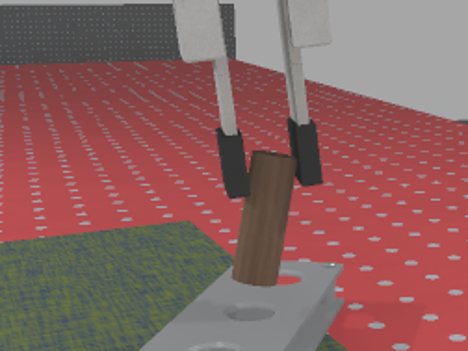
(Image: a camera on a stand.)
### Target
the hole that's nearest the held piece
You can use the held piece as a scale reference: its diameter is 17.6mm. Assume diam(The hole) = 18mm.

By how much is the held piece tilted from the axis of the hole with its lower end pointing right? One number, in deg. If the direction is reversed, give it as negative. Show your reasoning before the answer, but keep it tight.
Lower end at [254, 280]
30 mm back along its center line: [266, 203]
If it were straight, that would be at [252, 204]
The difference has a component of 15.0 px right
At about 2.66 px/mm, that's 15.0 / 2.66 = 5.6 mm
Its rear end leans asin(5.6 / 30) = 11° that way, so its lower end points left
So: -11
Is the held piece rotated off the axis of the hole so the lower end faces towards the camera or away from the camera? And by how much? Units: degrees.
5° towards
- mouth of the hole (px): [251, 311]
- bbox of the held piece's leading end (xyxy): [231, 274, 276, 286]
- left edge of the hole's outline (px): [227, 312]
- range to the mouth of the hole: 35.0 cm
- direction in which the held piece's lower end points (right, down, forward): [-0.17, 0.98, 0.08]
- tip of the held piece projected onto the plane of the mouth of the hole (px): [255, 310]
